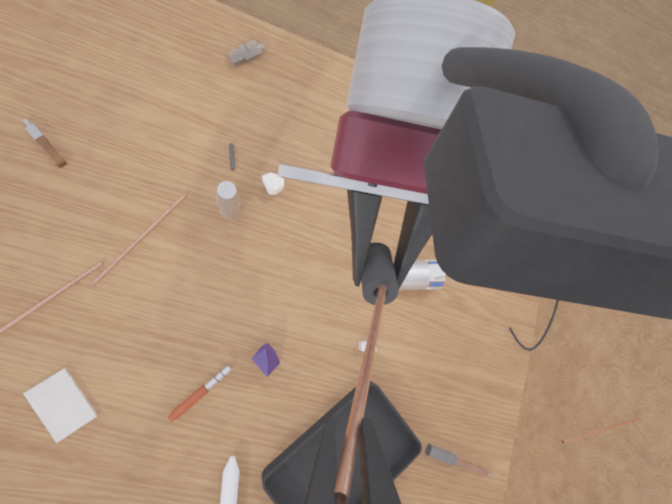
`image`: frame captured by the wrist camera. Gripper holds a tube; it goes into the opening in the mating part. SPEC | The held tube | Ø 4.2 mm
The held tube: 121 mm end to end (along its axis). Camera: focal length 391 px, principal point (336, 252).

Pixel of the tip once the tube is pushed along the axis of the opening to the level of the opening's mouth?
(382, 285)
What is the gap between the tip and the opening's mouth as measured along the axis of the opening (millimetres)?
1.7
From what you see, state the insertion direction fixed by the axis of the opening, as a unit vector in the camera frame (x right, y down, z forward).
[-0.01, -0.61, 0.79]
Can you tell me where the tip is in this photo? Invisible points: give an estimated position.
(382, 287)
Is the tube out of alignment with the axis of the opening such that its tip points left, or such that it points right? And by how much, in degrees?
9 degrees right
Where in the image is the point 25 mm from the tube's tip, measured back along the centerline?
(378, 310)
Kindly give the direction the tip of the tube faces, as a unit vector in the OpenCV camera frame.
[0.20, -0.34, 0.92]
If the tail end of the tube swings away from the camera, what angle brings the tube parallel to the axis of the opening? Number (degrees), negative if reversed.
19
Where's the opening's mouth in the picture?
(380, 292)
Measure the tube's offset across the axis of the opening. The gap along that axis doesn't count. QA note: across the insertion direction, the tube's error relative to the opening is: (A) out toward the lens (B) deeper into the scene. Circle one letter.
A
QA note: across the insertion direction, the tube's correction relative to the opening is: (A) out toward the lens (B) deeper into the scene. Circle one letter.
B
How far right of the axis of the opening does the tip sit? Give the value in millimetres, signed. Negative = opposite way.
1.5
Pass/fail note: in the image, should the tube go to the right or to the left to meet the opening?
To the left
